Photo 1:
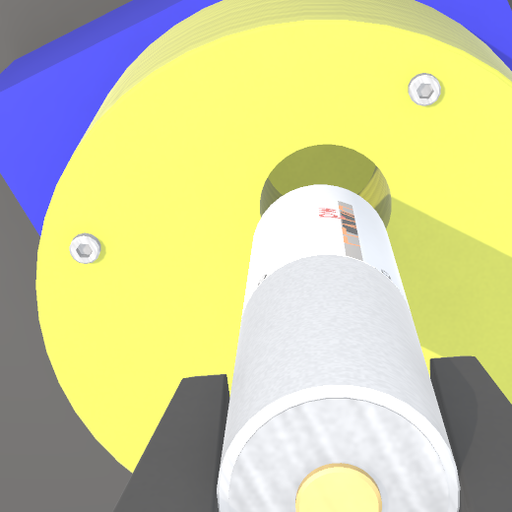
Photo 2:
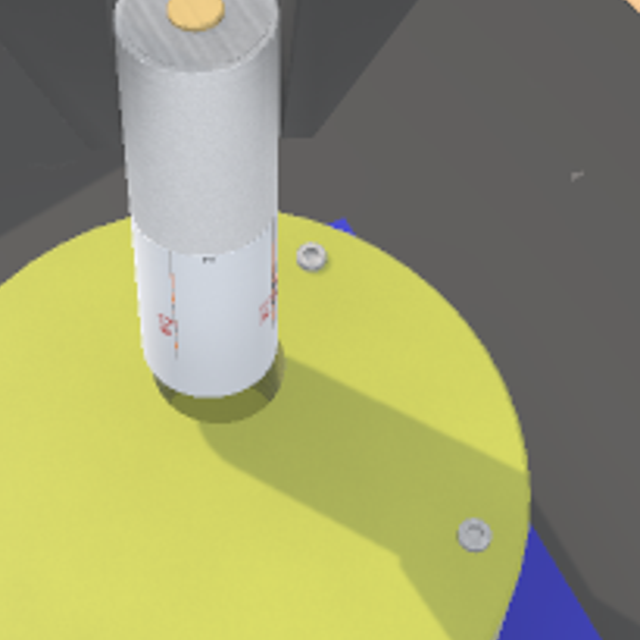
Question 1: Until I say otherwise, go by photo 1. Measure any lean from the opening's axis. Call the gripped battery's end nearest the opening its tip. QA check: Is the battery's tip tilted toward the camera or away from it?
The tip is tilted 6.9° away from the camera.

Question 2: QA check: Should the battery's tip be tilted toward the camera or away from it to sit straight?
The tip should be tilted 6.9° toward the camera.

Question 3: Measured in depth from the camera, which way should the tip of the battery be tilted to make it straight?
Toward the camera

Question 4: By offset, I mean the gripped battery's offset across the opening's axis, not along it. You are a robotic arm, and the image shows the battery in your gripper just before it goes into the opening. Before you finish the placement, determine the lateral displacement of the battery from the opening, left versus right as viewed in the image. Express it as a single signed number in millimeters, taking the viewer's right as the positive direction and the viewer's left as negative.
-1.5 mm

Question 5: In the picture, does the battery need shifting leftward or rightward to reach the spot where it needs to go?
It needs shifting rightward.

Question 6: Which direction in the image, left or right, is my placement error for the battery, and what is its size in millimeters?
Left, 1.5 mm

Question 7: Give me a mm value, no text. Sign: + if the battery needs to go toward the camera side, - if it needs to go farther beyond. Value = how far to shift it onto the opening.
2.4

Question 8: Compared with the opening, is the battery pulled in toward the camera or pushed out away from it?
Pushed out

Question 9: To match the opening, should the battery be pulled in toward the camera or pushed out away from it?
Pulled in
